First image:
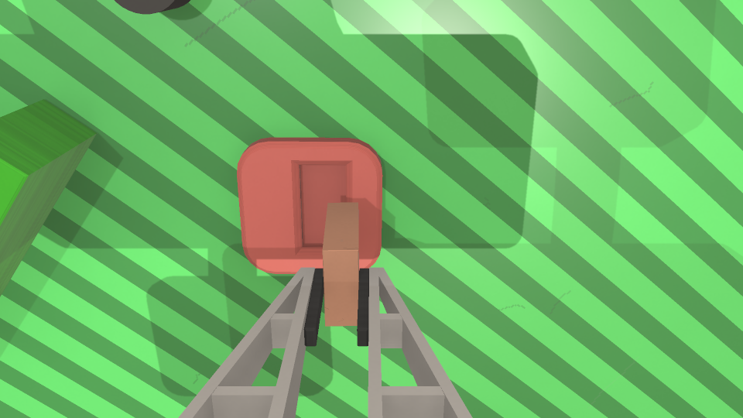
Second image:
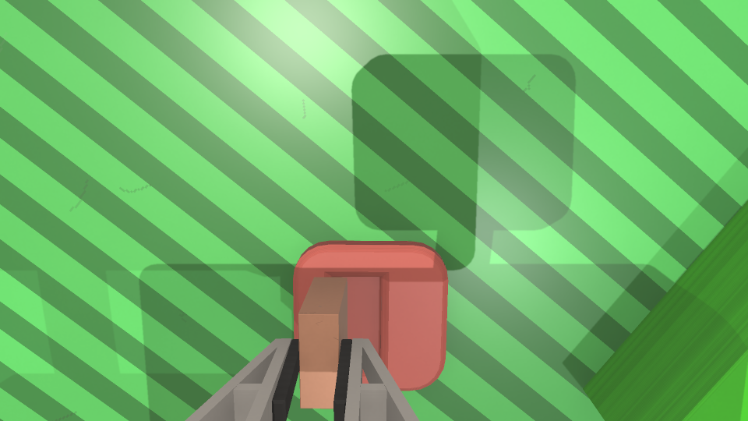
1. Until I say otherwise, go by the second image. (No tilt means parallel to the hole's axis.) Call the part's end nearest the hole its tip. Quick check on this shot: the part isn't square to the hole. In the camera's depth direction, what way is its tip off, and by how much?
Away from the camera, 2°
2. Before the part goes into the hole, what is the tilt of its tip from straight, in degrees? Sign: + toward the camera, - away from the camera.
-2°
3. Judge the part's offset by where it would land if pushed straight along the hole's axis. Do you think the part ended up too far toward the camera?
Yes
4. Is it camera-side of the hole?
Yes.
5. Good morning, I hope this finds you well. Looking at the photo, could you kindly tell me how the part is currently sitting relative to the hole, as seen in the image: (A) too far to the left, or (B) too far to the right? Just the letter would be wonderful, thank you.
A
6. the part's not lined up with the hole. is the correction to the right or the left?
to the right
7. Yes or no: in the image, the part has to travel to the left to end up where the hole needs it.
No
